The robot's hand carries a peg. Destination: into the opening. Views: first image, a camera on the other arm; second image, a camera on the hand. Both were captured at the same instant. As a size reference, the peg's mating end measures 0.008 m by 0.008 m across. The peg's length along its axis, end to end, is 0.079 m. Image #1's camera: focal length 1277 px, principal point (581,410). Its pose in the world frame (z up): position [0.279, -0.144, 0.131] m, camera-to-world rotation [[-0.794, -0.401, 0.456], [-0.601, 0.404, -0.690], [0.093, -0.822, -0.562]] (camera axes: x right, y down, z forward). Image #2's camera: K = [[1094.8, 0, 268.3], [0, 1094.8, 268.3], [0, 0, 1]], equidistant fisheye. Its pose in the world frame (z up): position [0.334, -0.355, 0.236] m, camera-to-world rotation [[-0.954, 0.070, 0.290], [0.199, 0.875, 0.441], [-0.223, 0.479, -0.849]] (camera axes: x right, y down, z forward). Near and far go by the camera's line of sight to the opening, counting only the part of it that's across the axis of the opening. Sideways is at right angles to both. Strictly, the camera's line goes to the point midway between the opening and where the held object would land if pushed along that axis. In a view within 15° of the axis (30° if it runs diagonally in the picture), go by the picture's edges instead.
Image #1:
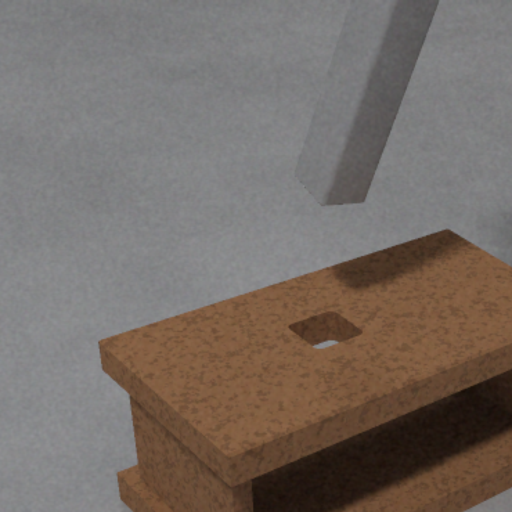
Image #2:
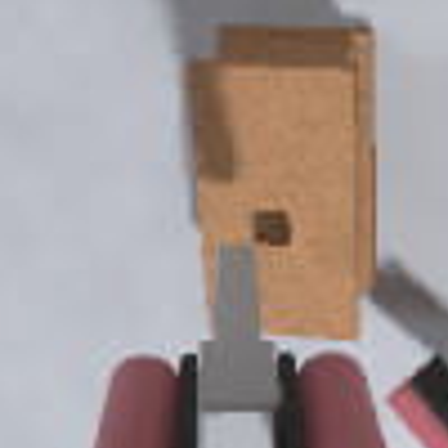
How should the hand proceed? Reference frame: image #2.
Swing the peg's rear end 9° to the left and 17° away from the viewer, pivoting on its tip. Shift the peg 3.2 mm to the right and 1.3 mm away from the viewer. Then slide it straight in.

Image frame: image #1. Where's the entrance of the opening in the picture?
(325,329)

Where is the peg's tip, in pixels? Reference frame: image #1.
(328,189)

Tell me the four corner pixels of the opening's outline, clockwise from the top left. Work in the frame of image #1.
(285,325), (332,309), (365,333), (318,350)

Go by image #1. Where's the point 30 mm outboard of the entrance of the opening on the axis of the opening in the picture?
(321,141)

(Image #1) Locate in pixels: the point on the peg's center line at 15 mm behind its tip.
(360,99)

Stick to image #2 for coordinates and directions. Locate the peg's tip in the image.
(235,263)

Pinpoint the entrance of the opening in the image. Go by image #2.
(271,228)

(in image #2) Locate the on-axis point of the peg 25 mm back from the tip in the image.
(236,306)

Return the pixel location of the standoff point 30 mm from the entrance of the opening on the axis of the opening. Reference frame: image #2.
(236,297)

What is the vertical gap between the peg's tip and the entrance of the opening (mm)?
21.4

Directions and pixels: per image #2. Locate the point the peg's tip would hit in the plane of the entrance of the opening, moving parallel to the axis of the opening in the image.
(260,216)

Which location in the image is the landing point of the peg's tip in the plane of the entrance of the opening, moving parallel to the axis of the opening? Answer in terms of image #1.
(331,318)

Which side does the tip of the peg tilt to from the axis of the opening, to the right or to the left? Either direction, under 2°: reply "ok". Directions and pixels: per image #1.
left

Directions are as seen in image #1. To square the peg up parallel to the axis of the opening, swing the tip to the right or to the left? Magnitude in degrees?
17° right
